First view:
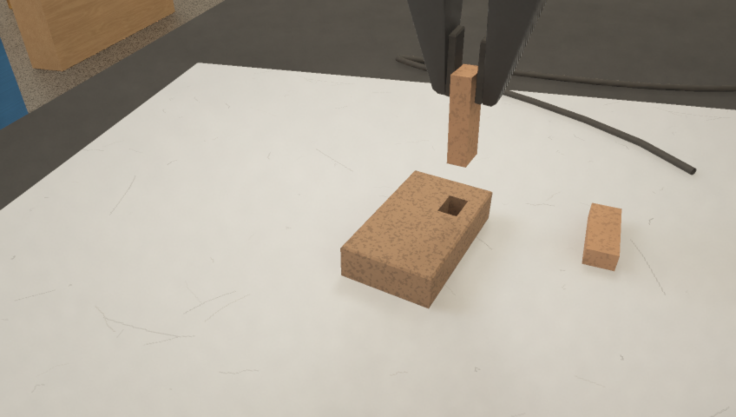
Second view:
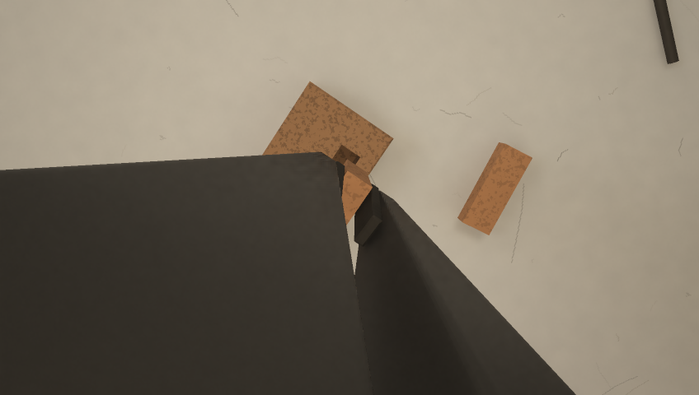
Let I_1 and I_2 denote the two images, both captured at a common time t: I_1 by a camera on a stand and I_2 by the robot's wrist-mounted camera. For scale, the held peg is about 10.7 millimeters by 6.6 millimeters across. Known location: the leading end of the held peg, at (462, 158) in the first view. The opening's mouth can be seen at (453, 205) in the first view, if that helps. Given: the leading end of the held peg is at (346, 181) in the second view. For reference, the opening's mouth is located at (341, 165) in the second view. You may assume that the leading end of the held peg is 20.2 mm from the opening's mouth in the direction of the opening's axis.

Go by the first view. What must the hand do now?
Tilt the held peg's tail end 2.7 degrees right, pivoting on its tip. Move the held peg 0.1 cm left and 0.2 cm away from the camera. Then push it straight in.

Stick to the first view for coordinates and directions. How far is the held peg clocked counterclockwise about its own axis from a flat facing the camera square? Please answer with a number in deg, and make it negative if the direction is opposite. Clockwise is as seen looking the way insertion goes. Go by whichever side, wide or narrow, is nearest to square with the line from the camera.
-19.5
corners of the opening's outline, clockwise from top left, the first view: (449, 195), (468, 200), (456, 216), (437, 210)
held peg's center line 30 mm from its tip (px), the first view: (467, 70)
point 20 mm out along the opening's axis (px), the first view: (458, 156)
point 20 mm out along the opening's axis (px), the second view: (343, 174)
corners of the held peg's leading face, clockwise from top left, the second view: (347, 159), (366, 172), (345, 203), (326, 190)
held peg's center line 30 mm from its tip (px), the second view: (346, 198)
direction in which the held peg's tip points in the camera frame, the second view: [-0.01, -0.16, 0.99]
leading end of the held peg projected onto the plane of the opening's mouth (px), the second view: (343, 171)
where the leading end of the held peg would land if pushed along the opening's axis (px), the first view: (456, 208)
